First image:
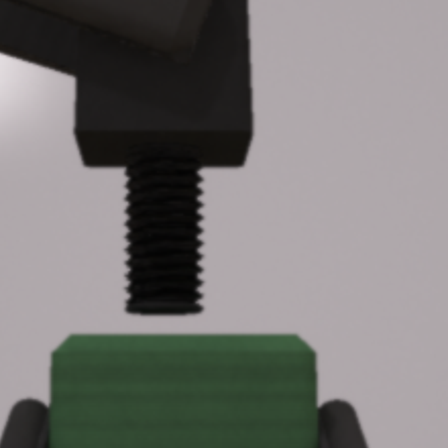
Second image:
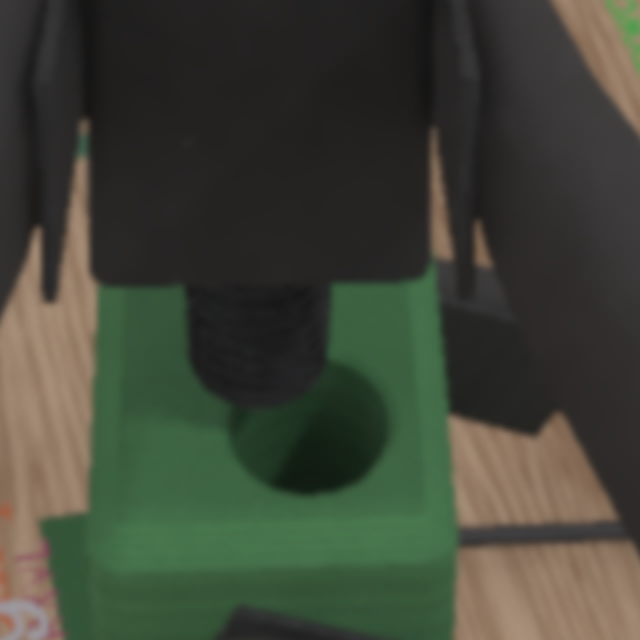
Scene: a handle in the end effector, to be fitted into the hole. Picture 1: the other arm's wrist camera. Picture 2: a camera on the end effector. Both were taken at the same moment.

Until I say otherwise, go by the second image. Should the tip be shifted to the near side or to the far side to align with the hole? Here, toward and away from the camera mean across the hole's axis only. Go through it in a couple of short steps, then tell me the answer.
The second image: tip at (258, 352), hole at (308, 419)
The first image: tip at (164, 312), hole at (140, 340)
Let g be the gap along the axis, d the offset away from the second image's camera, and s the offset to the right in the second image
s ≈ -3.3 mm
In the second image it looks 4.4 mm out along the axis: 0.59 g + 0.81 d + 0.01 s = 4.4
In the first image it looks 3.4 mm out along the axis: 1.0 g + 0.09 s = 3.4
Solving: g = 3.7 mm, d = 2.8 mm
Answer: near side

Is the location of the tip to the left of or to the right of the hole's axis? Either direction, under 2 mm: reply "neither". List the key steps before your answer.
Tip at (258, 352), hole at (308, 419)
Gap along the axis ≈ 3.7 mm
Pushed straight in, it lands at (259, 386)
Its miss has a component of 47.8 px left
Scale that way ≈ 14.5 px/mm
Offset = 47.8 / 14.5 = 3.3 mm
Answer: left

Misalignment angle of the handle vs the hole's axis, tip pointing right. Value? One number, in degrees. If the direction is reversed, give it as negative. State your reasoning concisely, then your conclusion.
Tip at (258, 352)
30 mm back along its center line: (257, 42)
If it were straight, that would be at (247, 41)
The difference has a component of 9.7 px right
At about 16.25 px/mm, that's 9.7 / 16.25 = 0.6 mm
Its rear end leans asin(0.6 / 30) = 1° that way, so its tip points left
Answer: -1
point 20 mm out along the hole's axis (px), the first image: (140, 174)
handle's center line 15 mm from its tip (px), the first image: (164, 190)
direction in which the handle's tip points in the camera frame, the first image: [0.01, 0.99, -0.13]
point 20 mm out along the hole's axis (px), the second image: (304, 224)
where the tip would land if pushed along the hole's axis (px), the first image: (164, 342)

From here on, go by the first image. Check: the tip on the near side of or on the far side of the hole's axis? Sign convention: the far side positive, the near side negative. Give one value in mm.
3.3
